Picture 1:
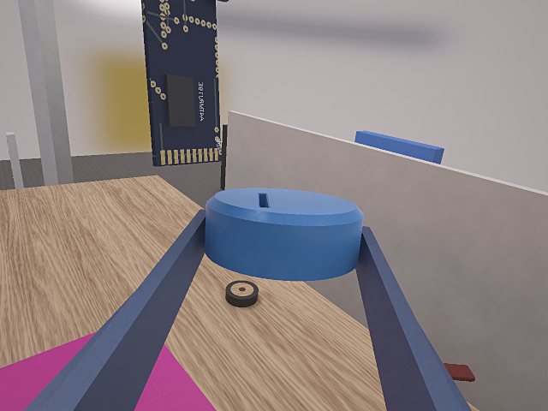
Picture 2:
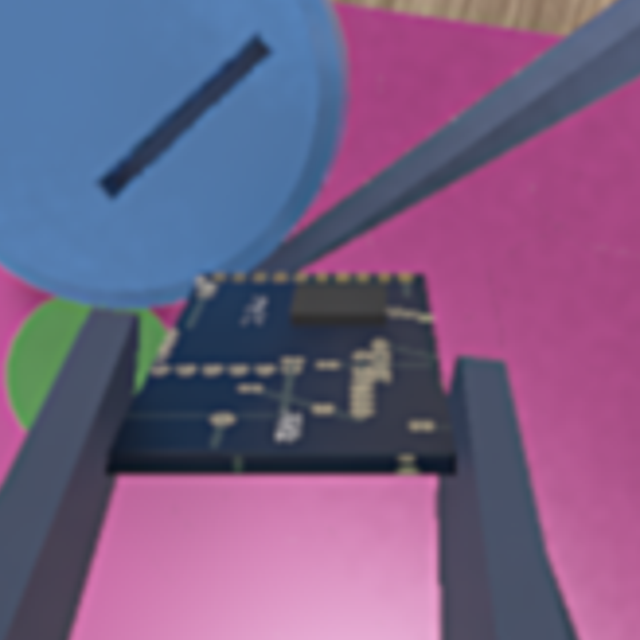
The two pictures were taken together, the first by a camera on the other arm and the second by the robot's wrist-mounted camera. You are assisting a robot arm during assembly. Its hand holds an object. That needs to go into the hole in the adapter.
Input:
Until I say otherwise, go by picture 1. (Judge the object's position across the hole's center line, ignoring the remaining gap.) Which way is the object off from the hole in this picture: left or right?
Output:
left
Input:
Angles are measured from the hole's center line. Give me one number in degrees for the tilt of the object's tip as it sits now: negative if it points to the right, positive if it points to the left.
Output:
-5°
